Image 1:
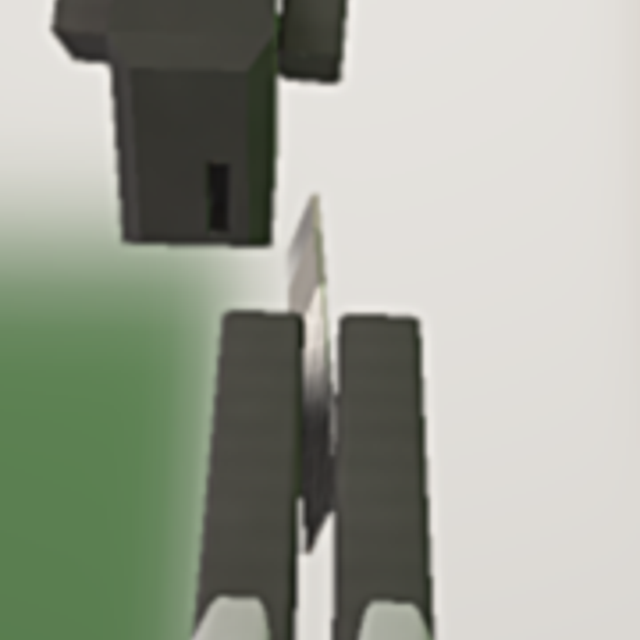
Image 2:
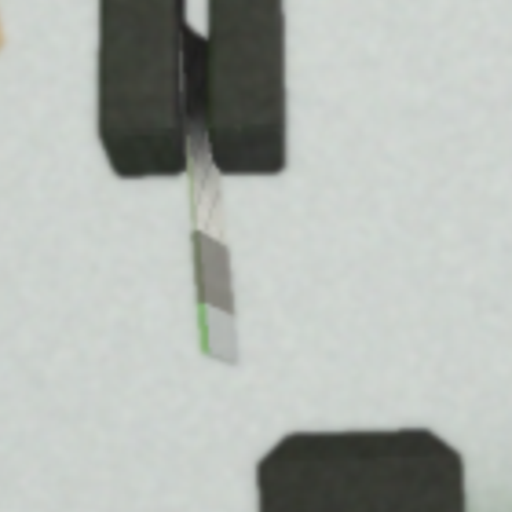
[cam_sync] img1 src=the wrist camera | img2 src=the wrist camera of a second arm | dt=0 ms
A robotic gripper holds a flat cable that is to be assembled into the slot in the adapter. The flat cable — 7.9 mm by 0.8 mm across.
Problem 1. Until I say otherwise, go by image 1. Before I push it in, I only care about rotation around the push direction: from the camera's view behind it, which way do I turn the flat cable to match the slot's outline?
Counterclockwise
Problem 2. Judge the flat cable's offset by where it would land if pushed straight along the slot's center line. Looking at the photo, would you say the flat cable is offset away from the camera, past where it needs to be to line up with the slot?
No
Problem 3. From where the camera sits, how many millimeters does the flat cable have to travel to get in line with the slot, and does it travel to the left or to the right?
7.8 mm, to the left
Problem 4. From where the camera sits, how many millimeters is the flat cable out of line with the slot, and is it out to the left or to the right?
7.8 mm, to the right
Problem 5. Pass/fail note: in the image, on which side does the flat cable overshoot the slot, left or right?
Right
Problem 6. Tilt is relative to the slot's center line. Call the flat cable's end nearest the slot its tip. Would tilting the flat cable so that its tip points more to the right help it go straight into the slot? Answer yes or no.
yes
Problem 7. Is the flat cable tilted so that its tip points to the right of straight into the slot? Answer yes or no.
no
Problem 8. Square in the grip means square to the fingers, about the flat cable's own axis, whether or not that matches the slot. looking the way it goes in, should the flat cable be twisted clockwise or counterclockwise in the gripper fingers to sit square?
counterclockwise
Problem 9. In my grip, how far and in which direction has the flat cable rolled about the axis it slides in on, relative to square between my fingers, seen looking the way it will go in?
16.1° clockwise
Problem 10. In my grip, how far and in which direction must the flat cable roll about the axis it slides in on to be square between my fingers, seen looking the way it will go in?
16.1° counterclockwise
